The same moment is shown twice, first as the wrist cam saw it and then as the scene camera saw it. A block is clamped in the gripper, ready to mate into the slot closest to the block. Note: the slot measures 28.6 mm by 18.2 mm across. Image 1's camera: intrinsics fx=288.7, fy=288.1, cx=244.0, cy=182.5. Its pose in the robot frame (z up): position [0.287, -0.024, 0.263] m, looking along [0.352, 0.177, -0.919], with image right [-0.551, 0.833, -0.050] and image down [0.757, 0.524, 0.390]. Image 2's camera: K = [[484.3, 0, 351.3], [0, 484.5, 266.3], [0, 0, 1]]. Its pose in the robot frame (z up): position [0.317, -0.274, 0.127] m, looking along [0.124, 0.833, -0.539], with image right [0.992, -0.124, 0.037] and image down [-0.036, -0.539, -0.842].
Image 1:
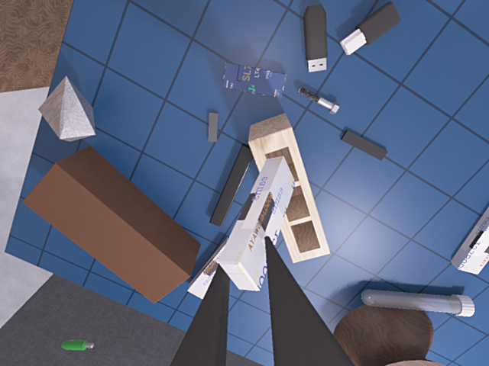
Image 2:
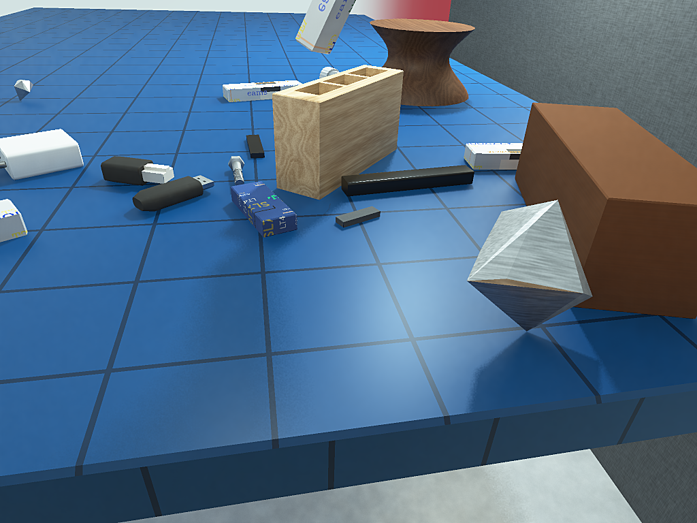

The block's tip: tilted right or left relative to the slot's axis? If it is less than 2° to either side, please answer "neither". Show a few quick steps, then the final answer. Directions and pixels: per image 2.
Tip at (312, 47)
20 mm back along its center line: (328, 13)
If it were straight, that would be at (312, 8)
The difference has a component of 16.2 px right
At about 1.82 px/mm, that's 16.2 / 1.82 = 8.9 mm
Its tail end leans asin(8.9 / 20) = 26° that way, so its tip points left
Final answer: Left
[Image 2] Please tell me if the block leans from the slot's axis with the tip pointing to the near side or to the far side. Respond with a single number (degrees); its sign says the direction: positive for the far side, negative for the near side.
2
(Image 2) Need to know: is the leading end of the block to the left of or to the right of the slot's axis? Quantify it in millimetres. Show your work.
Tip at (312, 47), slot at (319, 88)
Gap along the axis ≈ 23.5 mm
Pushed straight in, it lands at (312, 90)
Its miss has a component of 6.4 px left
Scale that way ≈ 1.66 px/mm
Offset = 6.4 / 1.66 = 3.9 mm
Final answer: 3.9 mm left
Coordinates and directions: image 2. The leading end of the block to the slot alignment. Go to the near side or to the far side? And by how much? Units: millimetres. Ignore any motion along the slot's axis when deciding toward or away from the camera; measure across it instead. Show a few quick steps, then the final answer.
Image 2: tip at (312, 47), slot at (319, 88)
Image 1: tip at (281, 170), slot at (282, 167)
Let g be the gap along the axis, d the offset away from image 2's camera, and s the offset to the right in image 2
s ≈ -3.9 mm
In image 2 it looks 21.7 mm out along the axis: 0.98 g + 0.22 d = 21.7
In image 1 it looks 1.6 mm out along the axis: 0.35 g + 0.73 d + 0.59 s = 1.6
Solving: g = 23.5 mm, d = -5.9 mm
Final answer: 5.9 mm to the far side
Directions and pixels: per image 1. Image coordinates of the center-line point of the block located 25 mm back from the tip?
(271, 196)
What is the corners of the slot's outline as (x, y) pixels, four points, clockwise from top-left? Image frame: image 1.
(264, 154), (288, 146), (299, 180), (276, 187)
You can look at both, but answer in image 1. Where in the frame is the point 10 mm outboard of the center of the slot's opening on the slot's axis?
(283, 172)
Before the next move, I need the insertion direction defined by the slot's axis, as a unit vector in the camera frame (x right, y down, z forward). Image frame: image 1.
[0.05, -0.39, 0.92]
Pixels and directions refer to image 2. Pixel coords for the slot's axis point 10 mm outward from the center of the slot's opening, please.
(319, 71)
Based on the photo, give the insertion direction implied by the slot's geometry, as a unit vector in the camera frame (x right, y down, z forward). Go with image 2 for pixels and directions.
[-0.04, 0.84, 0.54]
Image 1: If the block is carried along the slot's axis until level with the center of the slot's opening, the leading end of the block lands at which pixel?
(279, 159)
